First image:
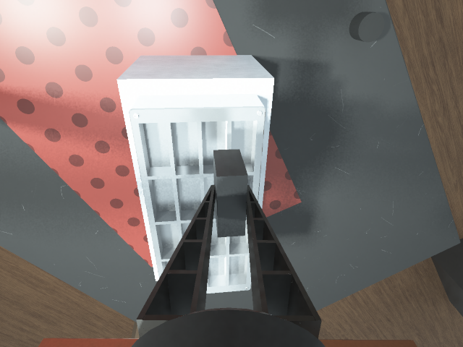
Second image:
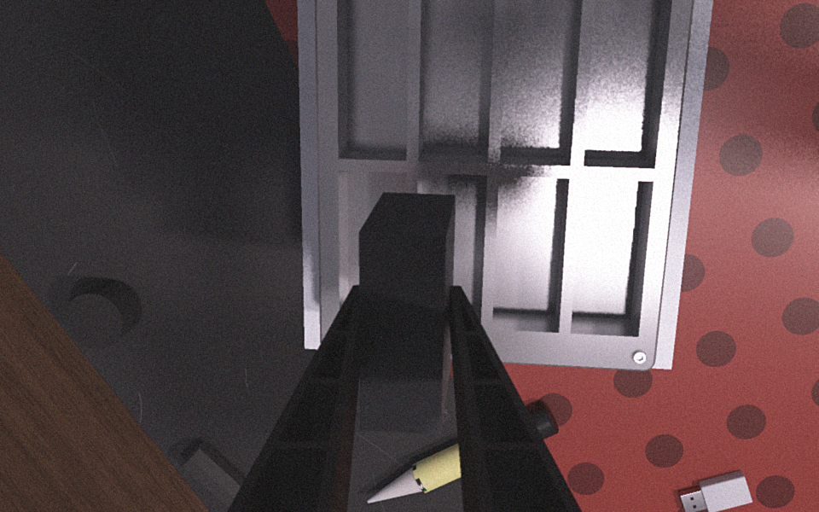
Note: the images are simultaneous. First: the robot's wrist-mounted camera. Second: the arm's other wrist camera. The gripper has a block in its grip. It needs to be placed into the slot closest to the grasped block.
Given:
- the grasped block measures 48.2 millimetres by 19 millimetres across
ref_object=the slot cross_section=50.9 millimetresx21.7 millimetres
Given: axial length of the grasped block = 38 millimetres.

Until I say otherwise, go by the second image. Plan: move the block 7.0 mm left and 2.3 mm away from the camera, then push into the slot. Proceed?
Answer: Not yet. That move goes the wrong way. Move the block 7.0 mm right and 2.3 mm away from the camera. Then guide it straight in.
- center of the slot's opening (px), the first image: (214, 148)
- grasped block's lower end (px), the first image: (226, 178)
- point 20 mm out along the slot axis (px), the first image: (216, 159)
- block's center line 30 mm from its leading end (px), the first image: (230, 201)
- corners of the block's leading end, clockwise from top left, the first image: (213, 149), (239, 148), (237, 203), (214, 204)
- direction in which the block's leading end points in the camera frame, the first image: [-0.11, -0.49, 0.86]
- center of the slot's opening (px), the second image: (450, 252)
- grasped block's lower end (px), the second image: (418, 280)
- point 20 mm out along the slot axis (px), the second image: (446, 270)
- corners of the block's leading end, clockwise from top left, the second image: (383, 192), (455, 194), (450, 364), (382, 360)
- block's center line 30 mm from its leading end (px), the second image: (405, 323)
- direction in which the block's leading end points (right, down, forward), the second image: [0.11, -0.30, 0.95]
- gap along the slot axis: 42.6 mm
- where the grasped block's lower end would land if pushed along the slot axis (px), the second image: (430, 240)
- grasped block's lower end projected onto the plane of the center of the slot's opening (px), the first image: (221, 152)
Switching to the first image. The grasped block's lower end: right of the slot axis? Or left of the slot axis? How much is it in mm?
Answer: right, 5.8 mm
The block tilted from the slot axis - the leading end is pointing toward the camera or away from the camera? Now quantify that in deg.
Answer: away, 2°
